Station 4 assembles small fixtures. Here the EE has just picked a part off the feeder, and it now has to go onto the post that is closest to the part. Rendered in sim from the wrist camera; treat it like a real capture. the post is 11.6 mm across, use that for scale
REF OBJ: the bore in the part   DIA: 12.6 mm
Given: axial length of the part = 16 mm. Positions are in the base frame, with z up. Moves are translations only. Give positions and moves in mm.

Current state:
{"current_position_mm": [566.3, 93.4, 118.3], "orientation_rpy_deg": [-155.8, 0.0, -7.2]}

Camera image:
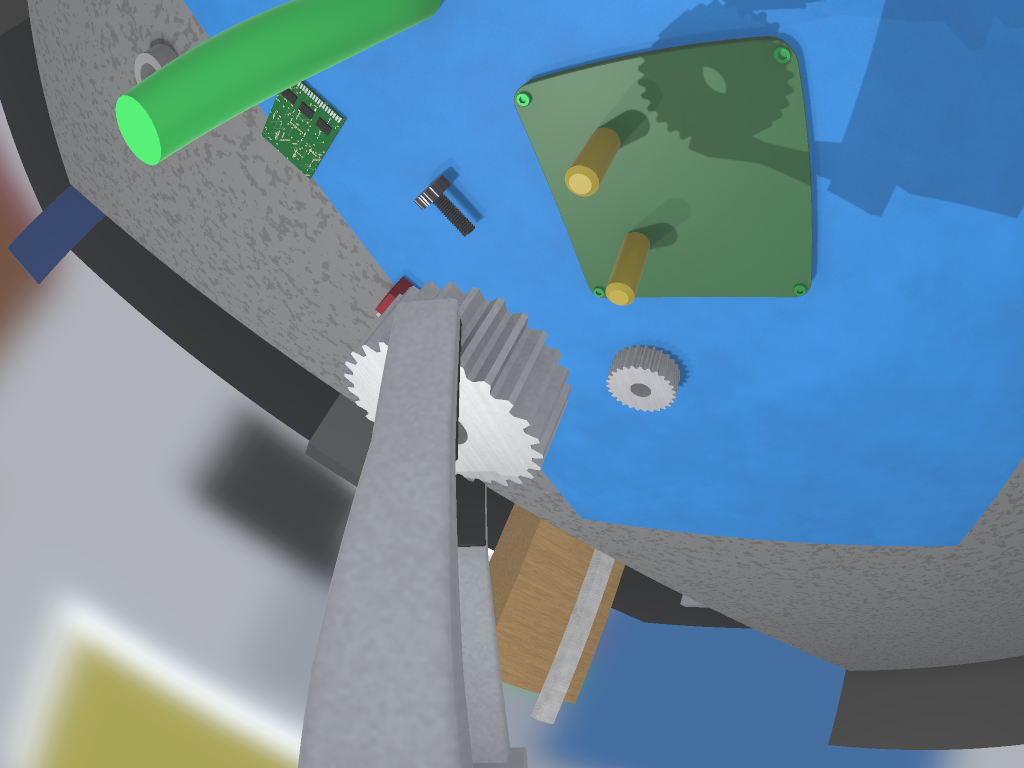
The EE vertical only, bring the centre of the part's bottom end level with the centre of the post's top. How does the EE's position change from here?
[0.0, 0.0, -77.6]

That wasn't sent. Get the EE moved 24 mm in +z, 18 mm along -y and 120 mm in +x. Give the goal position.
[686.3, 75.4, 142.3]

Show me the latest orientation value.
[-155.8, 0.0, -7.2]
